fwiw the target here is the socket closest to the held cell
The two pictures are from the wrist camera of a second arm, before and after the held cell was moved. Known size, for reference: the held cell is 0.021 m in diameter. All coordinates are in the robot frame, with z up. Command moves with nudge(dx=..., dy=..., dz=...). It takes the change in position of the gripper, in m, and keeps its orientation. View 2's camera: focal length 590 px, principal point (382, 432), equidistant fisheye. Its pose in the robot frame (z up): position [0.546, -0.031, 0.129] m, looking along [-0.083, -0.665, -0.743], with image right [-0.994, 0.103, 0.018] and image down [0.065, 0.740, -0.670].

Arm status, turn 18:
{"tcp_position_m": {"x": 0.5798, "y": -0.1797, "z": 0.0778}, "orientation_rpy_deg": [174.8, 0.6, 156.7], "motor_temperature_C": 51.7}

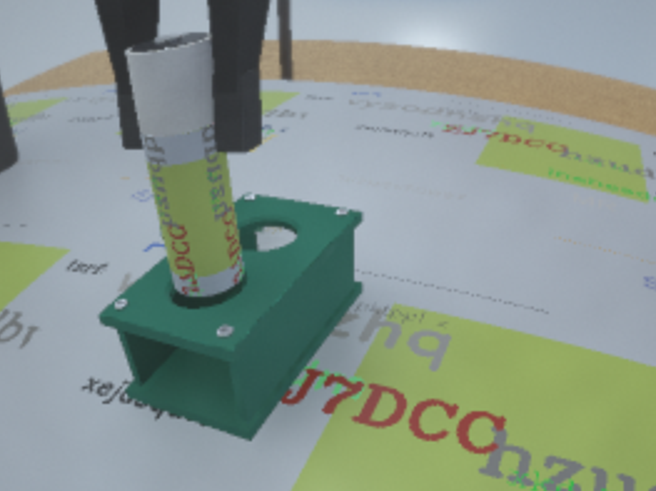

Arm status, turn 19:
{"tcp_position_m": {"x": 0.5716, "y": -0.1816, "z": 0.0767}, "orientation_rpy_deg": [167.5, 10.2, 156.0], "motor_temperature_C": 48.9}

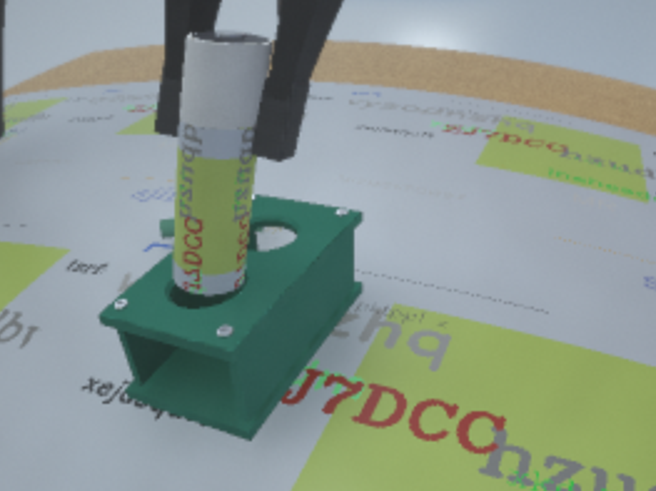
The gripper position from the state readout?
{"x": 0.5716, "y": -0.1816, "z": 0.0767}
